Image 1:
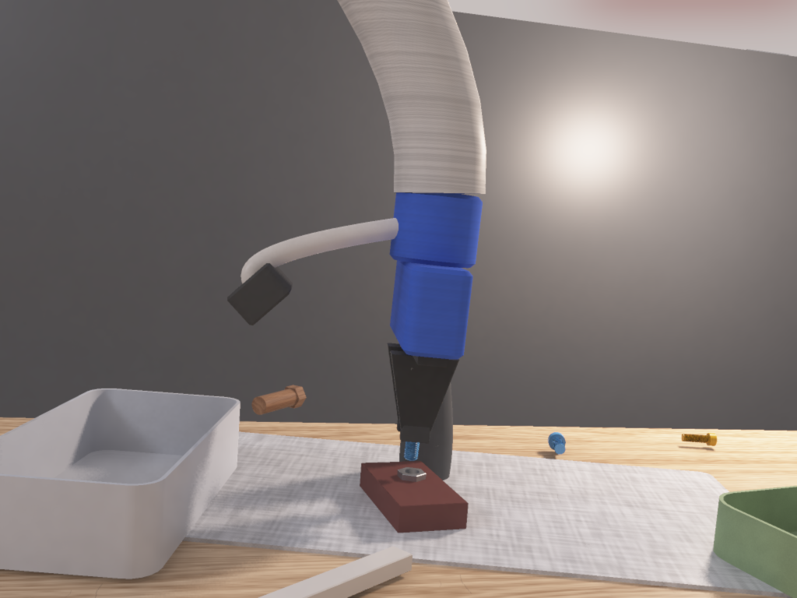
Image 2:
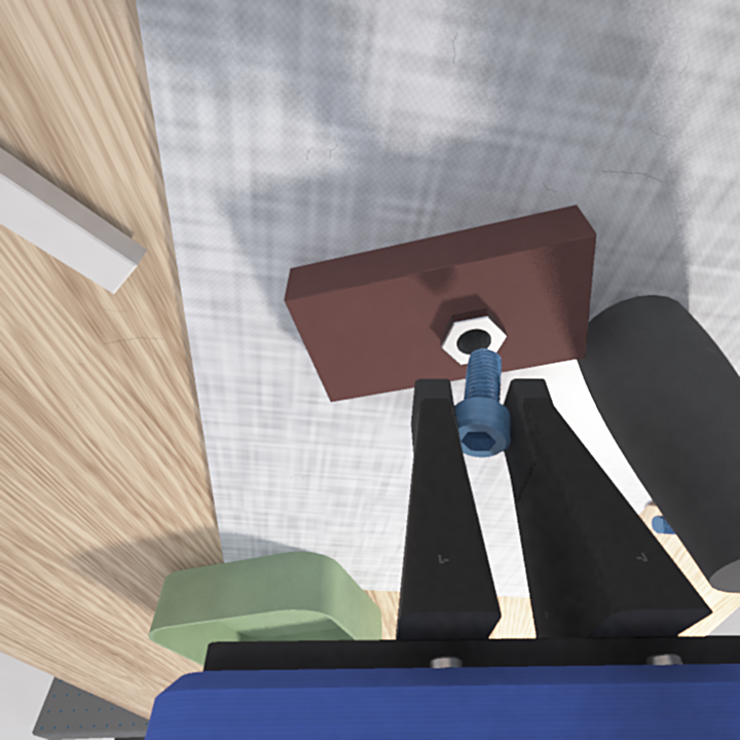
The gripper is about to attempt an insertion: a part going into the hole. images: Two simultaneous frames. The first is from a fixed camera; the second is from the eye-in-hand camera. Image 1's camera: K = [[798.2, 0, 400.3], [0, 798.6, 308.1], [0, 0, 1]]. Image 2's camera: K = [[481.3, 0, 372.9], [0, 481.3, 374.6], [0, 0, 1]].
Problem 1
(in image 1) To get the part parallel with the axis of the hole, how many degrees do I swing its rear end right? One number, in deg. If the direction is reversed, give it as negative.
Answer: -2

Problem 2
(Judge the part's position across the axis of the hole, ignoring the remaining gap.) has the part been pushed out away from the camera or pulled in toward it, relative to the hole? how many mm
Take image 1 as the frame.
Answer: pushed out away from the camera, 1.3 mm

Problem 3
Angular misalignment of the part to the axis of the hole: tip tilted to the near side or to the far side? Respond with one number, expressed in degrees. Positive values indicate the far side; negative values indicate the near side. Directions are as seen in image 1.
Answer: 13
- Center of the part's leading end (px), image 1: (410, 457)
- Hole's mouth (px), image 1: (411, 471)
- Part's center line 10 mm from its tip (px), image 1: (412, 444)
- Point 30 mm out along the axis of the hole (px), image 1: (414, 430)
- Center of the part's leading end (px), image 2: (484, 360)
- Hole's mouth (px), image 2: (474, 342)
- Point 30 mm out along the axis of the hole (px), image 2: (491, 415)
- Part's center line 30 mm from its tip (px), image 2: (478, 439)
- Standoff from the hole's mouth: 9.7 mm
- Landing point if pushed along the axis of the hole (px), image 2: (479, 339)
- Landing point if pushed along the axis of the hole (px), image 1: (409, 470)
